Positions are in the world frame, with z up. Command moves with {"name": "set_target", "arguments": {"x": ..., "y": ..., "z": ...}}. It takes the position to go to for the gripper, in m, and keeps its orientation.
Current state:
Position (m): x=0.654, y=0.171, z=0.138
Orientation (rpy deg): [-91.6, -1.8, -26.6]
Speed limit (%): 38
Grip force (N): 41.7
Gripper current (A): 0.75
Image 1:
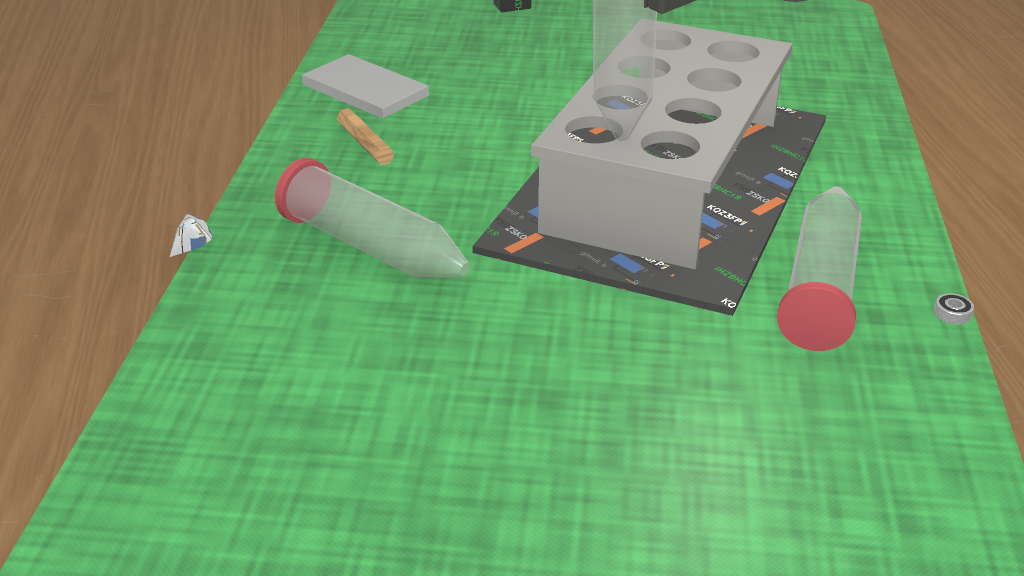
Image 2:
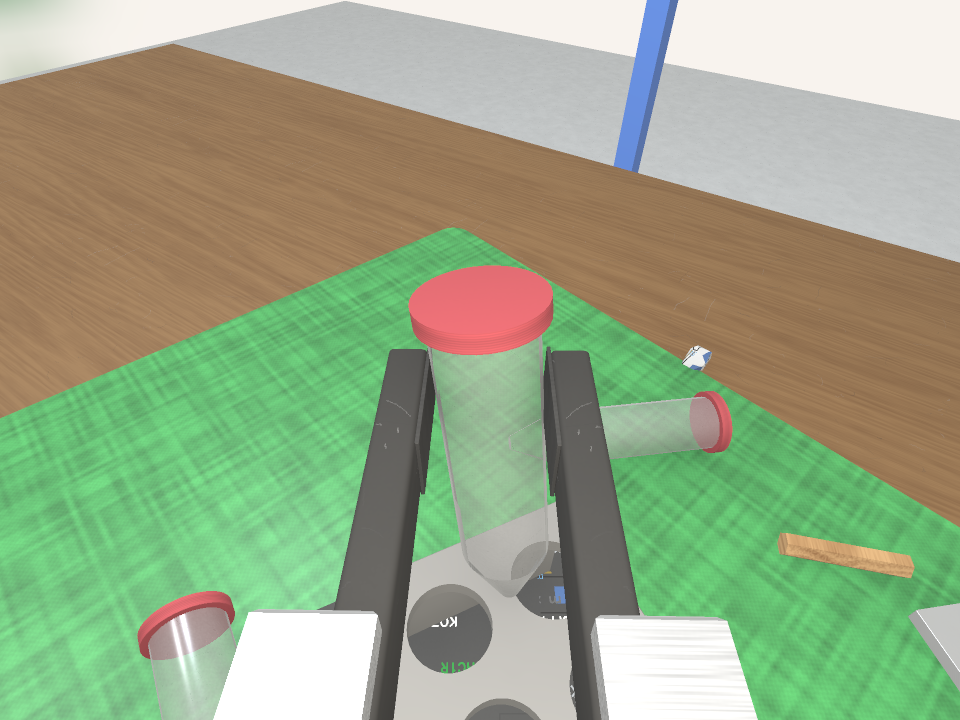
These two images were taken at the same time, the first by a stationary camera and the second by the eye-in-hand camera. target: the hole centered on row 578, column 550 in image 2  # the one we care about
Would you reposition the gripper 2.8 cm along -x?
{"name": "set_target", "arguments": {"x": 0.626, "y": 0.171, "z": 0.138}}
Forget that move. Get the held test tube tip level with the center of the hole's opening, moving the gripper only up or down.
{"name": "set_target", "arguments": {"x": 0.654, "y": 0.171, "z": 0.137}}
